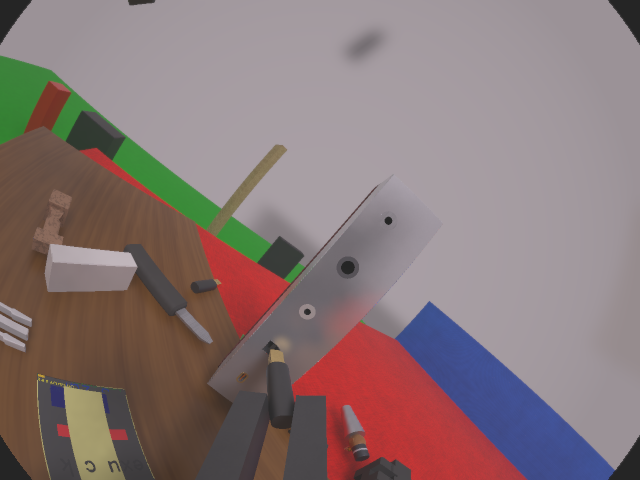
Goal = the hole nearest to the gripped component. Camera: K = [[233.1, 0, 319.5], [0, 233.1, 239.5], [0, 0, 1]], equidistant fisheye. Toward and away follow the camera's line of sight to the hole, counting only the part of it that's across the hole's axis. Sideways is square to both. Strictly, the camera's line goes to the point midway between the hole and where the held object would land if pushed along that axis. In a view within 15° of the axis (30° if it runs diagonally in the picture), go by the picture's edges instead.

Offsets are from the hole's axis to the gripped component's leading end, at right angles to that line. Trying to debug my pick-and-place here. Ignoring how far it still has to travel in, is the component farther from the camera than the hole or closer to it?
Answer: Farther
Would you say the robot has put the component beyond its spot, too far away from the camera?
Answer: Yes
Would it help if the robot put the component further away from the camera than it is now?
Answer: No
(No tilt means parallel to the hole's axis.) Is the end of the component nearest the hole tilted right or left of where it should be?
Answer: left
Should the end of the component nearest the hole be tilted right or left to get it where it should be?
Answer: right
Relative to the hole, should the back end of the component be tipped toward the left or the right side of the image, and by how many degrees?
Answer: Toward the left side, 16.5 degrees
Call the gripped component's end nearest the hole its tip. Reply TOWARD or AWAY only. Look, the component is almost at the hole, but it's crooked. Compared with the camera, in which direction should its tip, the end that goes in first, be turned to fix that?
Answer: AWAY
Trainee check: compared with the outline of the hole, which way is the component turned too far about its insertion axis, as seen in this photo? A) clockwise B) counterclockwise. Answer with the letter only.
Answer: B
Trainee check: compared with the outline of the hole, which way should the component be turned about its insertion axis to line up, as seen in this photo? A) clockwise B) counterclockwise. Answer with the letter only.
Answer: A
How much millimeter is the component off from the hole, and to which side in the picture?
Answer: 3 mm to the right
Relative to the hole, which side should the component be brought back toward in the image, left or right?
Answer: Left
